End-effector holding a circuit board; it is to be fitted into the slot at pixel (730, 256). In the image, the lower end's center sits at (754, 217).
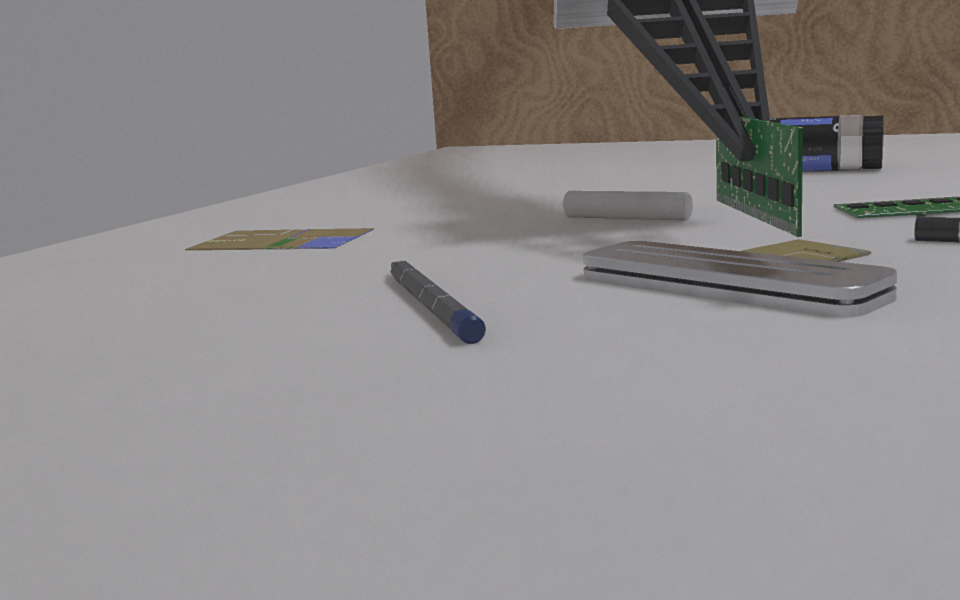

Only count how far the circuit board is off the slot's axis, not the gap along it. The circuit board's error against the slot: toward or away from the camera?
Away
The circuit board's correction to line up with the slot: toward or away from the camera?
Toward
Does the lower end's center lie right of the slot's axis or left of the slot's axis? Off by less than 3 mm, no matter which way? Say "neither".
right
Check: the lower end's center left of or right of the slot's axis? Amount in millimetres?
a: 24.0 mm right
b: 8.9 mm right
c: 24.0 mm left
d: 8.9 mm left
b
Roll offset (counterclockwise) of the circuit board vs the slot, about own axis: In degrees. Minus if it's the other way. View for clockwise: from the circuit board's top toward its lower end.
-39
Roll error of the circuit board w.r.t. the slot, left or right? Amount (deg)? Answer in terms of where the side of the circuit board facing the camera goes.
left, 39°
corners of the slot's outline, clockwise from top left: (635, 246), (639, 245), (842, 267), (839, 268)
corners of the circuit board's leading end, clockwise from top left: (718, 201), (721, 201), (799, 235), (794, 236)
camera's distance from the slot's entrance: 40.2 cm
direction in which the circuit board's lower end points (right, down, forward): [0.06, 0.97, 0.23]
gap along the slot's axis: 12.7 mm
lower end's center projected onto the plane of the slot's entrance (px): (754, 249)
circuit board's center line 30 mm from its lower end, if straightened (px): (754, 138)
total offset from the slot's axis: 15.5 mm
